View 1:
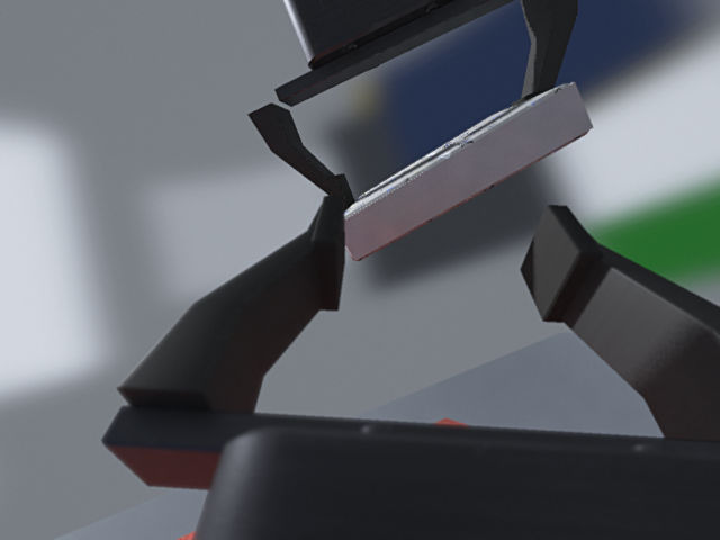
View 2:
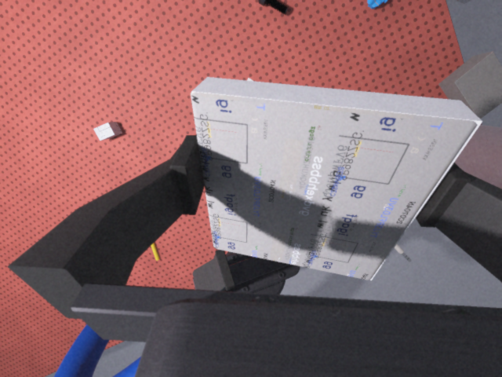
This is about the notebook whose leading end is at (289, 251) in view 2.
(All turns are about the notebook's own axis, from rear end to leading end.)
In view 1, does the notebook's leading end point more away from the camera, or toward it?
toward
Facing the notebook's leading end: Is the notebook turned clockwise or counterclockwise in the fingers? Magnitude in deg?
counterclockwise, 10°
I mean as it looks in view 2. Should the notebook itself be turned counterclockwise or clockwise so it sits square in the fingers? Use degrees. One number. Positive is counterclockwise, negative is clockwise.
10
